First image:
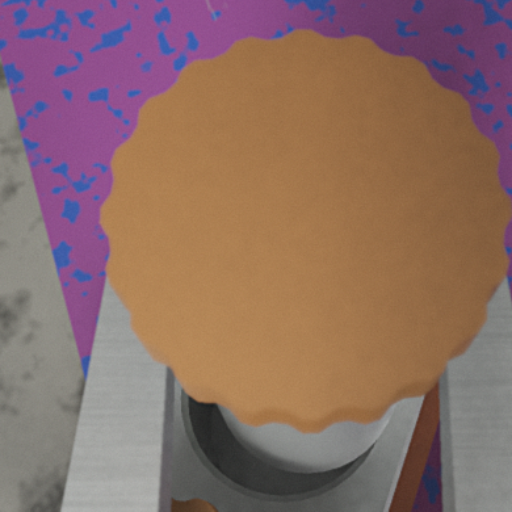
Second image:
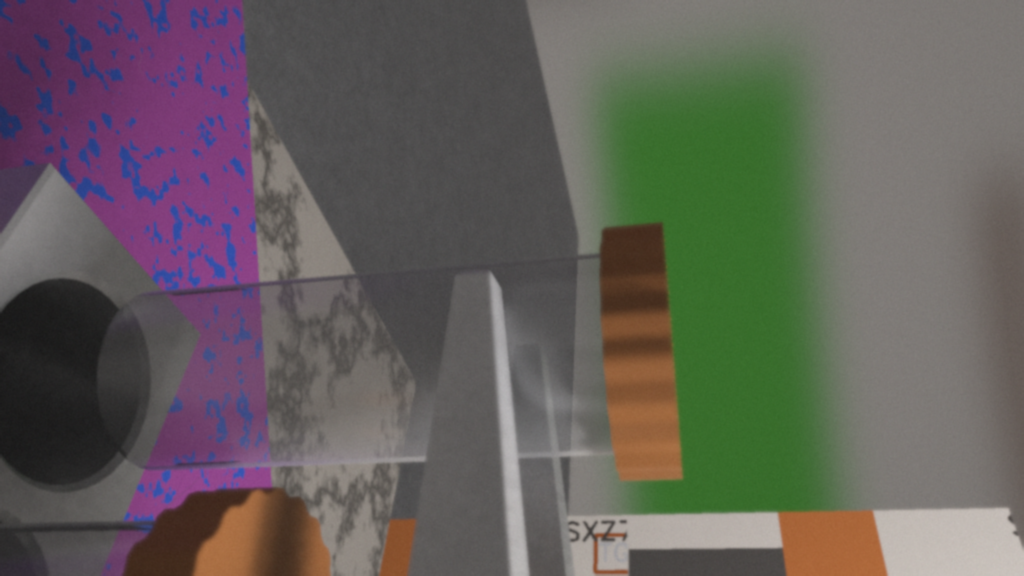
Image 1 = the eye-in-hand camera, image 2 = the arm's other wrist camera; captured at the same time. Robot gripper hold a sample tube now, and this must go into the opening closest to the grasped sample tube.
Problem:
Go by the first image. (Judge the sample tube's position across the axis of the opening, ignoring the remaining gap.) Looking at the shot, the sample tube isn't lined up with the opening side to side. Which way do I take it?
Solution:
Left
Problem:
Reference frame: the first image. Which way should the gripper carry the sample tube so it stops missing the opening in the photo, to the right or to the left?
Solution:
It should carry it to the left.
